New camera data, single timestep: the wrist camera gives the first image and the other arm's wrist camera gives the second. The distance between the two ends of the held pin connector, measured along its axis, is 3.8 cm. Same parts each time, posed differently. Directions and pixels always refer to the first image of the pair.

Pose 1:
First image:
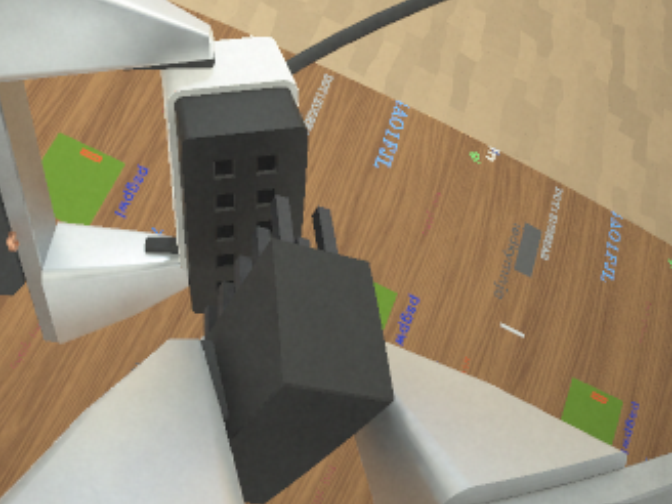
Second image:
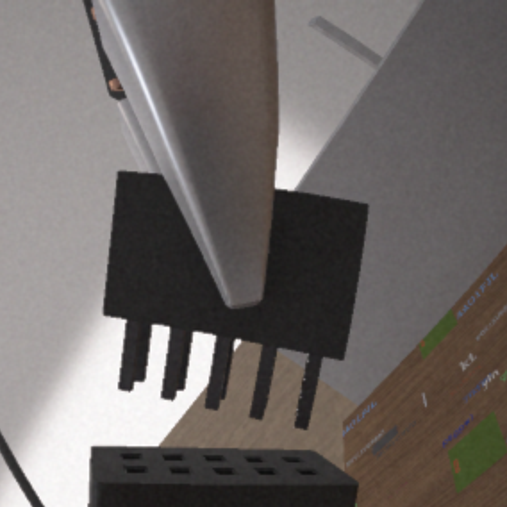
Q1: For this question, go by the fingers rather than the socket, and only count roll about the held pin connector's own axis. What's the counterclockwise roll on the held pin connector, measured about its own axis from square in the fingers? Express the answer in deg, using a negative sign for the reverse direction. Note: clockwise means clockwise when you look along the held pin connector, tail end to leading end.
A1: -14
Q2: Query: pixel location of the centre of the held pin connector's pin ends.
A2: (262,264)
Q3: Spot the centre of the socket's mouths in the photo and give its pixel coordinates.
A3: (245,231)

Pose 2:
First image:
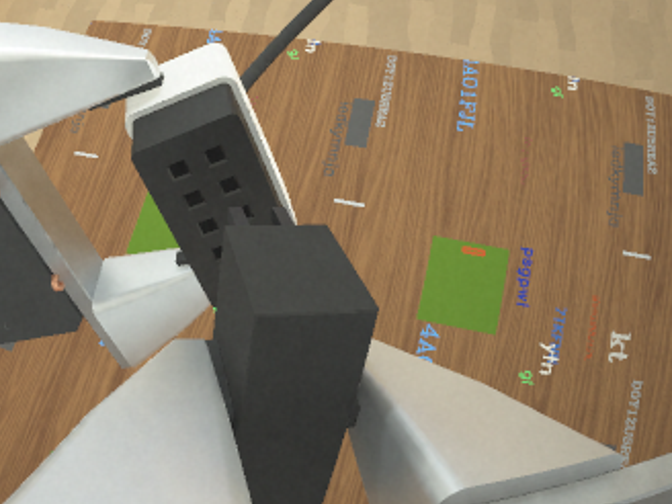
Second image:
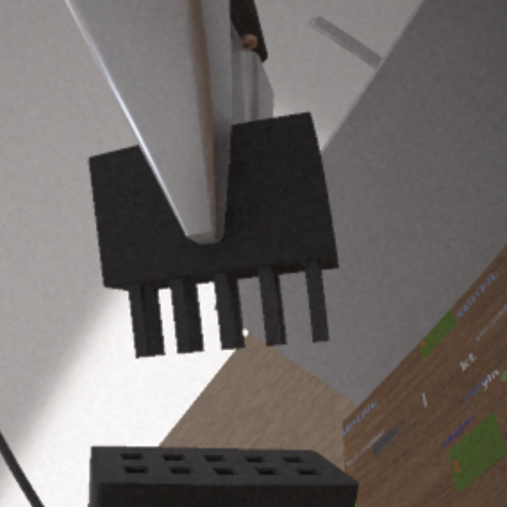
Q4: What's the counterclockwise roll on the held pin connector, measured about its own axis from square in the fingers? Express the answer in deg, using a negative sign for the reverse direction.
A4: 0
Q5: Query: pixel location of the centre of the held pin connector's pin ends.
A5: (247,288)
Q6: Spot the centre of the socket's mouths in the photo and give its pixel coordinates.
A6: (225,221)

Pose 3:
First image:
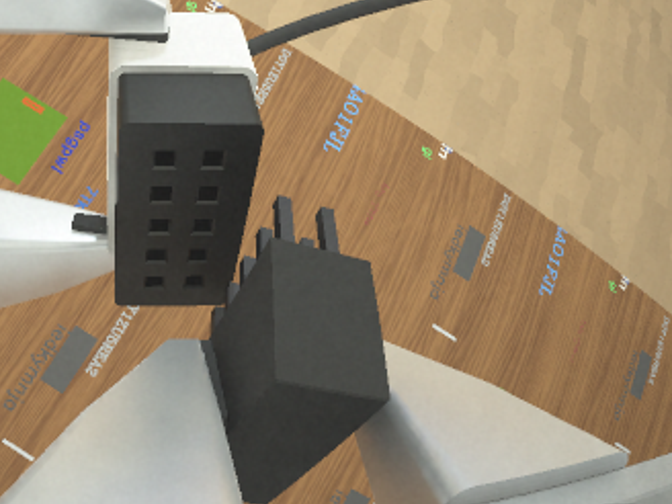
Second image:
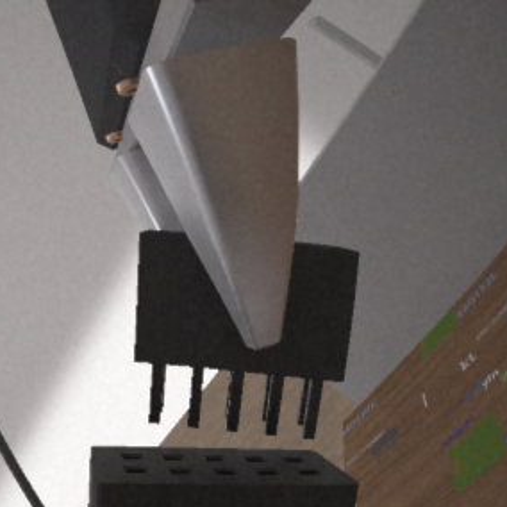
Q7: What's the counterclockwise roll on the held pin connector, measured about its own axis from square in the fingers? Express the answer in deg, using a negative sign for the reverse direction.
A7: -12
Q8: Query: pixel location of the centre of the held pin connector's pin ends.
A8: (267,265)
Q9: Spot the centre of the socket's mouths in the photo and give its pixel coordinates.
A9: (181,227)
